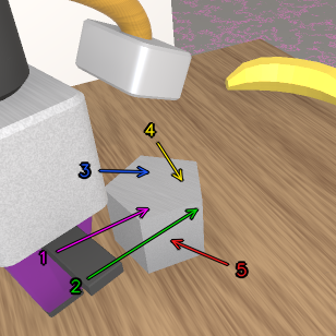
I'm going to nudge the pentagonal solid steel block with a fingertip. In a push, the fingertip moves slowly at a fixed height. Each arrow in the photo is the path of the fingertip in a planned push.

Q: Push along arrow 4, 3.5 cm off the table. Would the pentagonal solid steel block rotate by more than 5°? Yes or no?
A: Yes

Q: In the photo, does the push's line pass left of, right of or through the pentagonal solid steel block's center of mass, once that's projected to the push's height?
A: Right of it

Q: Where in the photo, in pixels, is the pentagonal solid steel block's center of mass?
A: [160, 211]

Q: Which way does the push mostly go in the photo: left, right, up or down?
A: down

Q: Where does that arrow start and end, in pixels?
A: From [157, 143] to [181, 179]
